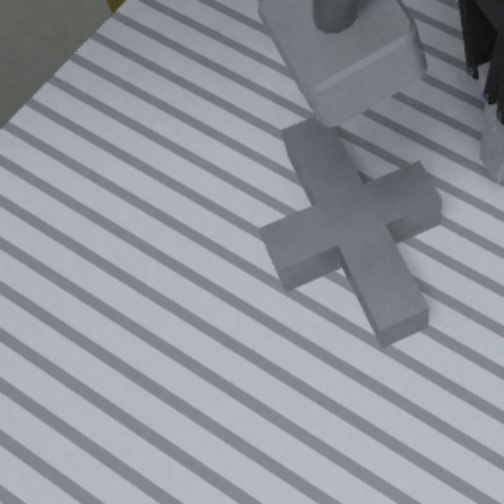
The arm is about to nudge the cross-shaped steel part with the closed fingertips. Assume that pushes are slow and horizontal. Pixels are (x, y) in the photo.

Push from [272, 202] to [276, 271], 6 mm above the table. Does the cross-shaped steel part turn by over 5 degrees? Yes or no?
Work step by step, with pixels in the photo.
In the photo, it goes mostly down.
The center of mass is at [352, 226]. Projected to the push's height, it's at [353, 232].
The push's line passes left of the center of mass.
Pushing down, left of the center of mass, turns it counterclockwise.
Answer: Yes
